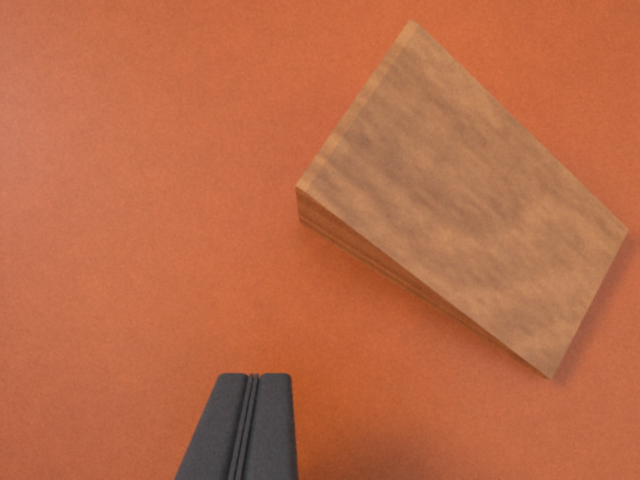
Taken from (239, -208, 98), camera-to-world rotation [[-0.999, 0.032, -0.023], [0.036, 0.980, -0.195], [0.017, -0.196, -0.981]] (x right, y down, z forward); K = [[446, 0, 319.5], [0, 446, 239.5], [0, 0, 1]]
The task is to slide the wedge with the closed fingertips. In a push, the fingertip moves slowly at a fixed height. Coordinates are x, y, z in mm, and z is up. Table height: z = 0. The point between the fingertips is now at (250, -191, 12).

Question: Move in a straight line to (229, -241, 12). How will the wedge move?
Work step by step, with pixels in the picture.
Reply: The push goes from (257, 424) to (356, 163).
In the picture, it goes mostly up.
The center of mass is at (440, 196). Projected to the push's height, it's at (444, 192).
The push's line passes left of the center of mass.
Pushing up, left of the center of mass, turns it clockwise.
Answer: It slides, and turns clockwise by about 35° (seen from above).
